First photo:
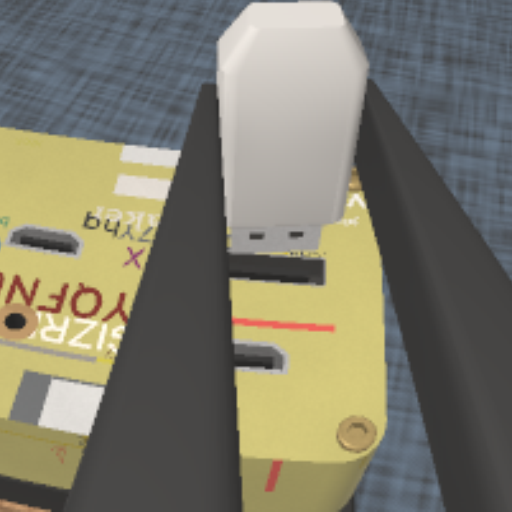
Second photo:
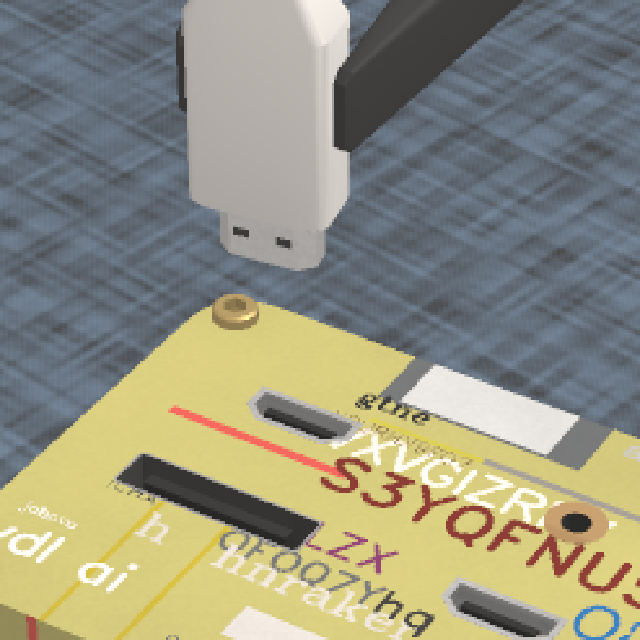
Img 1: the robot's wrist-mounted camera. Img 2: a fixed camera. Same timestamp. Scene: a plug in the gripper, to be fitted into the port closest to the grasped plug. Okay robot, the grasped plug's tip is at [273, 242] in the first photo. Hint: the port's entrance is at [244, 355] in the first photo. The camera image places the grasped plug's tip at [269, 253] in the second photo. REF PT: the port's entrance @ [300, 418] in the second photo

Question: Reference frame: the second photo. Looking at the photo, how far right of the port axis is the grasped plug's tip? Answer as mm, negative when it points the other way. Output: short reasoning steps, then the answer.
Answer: Tip at [269, 253], port at [300, 418]
Gap along the axis ≈ 29.7 mm
Pushed straight in, it lands at [269, 428]
Its miss has a component of 30.6 px left
Scale that way ≈ 7.11 px/mm
Offset = 30.6 / 7.11 = 4.3 mm
Answer: -4.3
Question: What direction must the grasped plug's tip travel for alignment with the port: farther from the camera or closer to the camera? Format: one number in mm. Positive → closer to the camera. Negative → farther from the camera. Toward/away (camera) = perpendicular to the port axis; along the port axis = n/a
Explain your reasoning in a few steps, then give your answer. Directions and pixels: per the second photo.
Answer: The second photo: tip at [269, 253], port at [300, 418]
The first photo: tip at [273, 242], port at [244, 355]
Let g be the gap along the axis, d the offset away from the second photo's camera, and s the offset to the right in the second photo
s ≈ -4.3 mm
In the second photo it looks 21.9 mm out along the axis: 0.79 g + 0.61 d = 21.9
In the first photo it looks 19.0 mm out along the axis: 0.51 g - 0.72 d - 0.46 s = 19.0
Solving: g = 29.7 mm, d = -2.6 mm
Answer: -2.6
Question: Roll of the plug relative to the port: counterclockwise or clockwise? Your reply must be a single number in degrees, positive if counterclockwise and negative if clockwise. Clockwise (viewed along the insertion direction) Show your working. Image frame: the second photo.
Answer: Across its tip, its midline runs from [221, 241] to [318, 266]
Matched to the port, that would run from [225, 237] to [314, 270]
So it's rolled about 8° counterclockwise
Answer: 8
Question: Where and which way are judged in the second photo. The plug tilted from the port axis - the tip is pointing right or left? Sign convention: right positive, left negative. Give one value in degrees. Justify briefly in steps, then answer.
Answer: Tip at [269, 253]
30 mm back along its center line: [266, 63]
If it were straight, that would be at [269, 57]
The difference has a component of 3.2 px left
At about 7.94 px/mm, that's 3.2 / 7.94 = 0.4 mm
Its tail end leans asin(0.4 / 30) = 1° that way, so its tip points right
Answer: 1
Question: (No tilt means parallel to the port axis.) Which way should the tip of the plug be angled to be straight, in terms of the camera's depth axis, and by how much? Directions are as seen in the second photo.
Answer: Toward the camera, 3°
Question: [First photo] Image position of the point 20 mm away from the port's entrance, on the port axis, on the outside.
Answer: [252, 296]
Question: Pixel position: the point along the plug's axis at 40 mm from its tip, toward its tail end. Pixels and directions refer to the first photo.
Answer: [293, 37]
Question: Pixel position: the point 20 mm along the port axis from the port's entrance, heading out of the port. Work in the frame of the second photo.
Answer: [301, 302]
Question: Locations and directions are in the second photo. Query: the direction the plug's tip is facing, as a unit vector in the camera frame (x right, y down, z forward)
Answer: [-0.02, 0.71, 0.70]
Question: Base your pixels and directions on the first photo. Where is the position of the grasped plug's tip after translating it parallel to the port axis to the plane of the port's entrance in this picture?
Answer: [259, 337]
